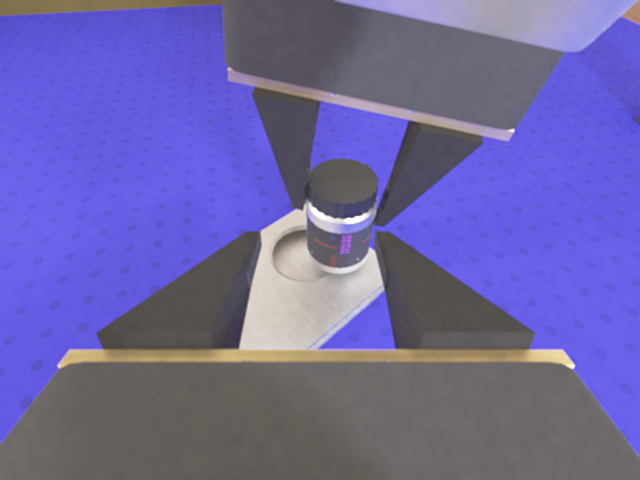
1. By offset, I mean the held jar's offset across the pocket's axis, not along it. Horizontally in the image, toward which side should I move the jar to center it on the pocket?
The left.

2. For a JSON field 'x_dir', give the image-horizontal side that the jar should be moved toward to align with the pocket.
left

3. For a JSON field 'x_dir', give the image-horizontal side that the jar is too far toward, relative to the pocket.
right
